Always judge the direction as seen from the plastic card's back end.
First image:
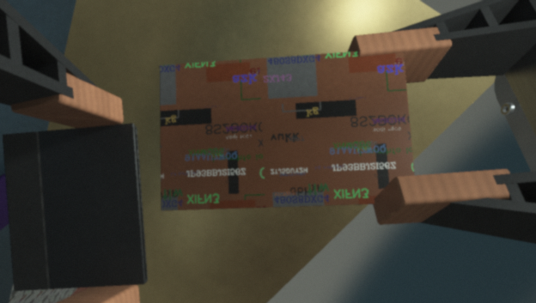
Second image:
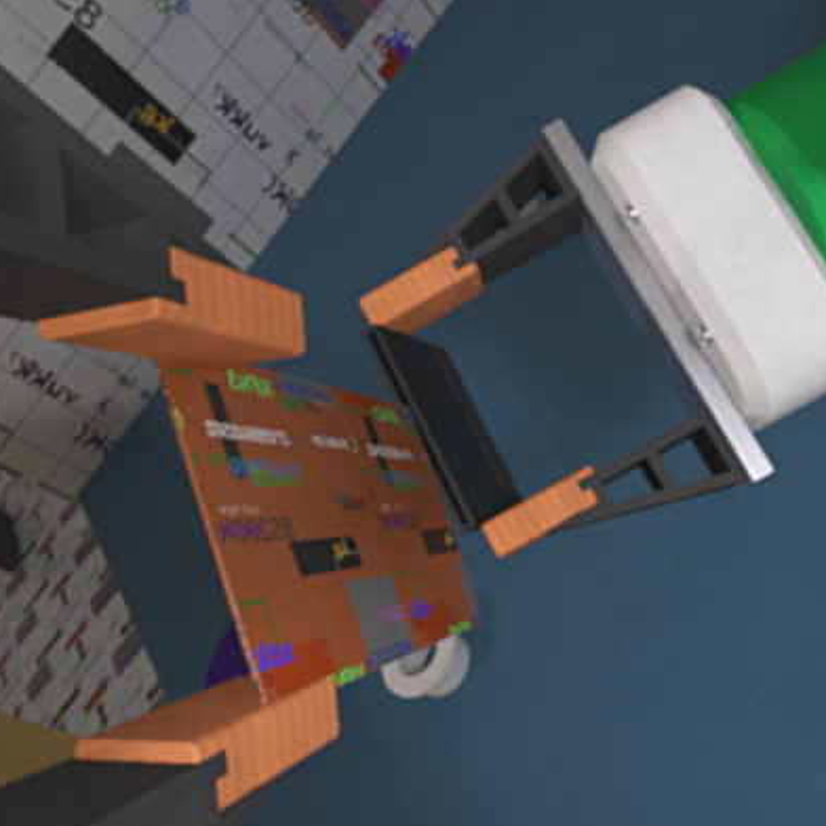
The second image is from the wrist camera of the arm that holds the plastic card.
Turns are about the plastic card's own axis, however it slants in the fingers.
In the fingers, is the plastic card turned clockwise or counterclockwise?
Counterclockwise
